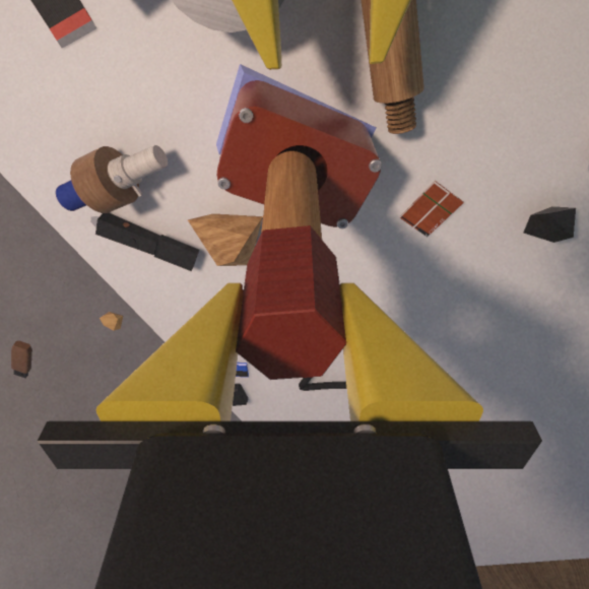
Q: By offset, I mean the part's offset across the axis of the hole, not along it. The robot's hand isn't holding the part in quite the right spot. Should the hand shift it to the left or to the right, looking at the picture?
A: It should shift it to the right.
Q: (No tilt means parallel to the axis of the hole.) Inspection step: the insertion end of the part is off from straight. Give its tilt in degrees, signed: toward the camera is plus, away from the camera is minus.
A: -2°
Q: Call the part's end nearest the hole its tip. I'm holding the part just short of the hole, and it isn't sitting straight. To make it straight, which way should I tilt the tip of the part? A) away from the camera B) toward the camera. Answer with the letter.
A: B
